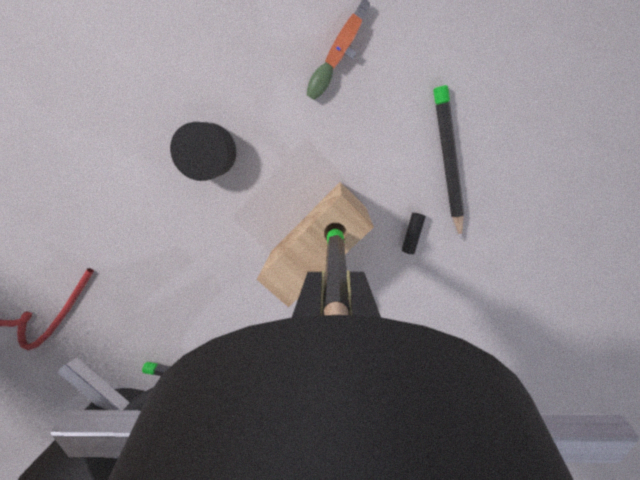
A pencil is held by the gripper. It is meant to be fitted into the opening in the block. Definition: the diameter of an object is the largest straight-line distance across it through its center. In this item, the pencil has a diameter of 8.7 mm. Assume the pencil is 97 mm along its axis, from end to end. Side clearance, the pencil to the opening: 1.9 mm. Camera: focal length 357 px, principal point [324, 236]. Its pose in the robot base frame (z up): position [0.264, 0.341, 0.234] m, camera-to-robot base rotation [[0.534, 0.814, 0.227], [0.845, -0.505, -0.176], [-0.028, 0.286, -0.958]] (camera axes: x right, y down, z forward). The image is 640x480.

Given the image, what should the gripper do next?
It's lined up and straight, so push it straight in.
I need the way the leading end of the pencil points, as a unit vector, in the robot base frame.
[0.00, 0.00, -1.00]
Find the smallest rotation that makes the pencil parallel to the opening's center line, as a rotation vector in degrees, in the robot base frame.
[0, 0, 0]
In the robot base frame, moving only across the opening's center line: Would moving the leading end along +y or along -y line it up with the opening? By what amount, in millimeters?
0.0 mm
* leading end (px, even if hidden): [335, 236]
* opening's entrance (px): [335, 233]
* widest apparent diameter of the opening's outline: 23 px
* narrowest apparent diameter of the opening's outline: 22 px
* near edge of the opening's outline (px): [335, 222]
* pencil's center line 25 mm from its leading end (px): [335, 252]
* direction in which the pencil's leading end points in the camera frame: [0.03, -0.29, 0.96]
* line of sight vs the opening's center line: 16°
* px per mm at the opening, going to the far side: 1.8
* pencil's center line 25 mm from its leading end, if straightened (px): [335, 252]
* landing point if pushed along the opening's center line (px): [335, 233]
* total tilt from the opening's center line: 0°
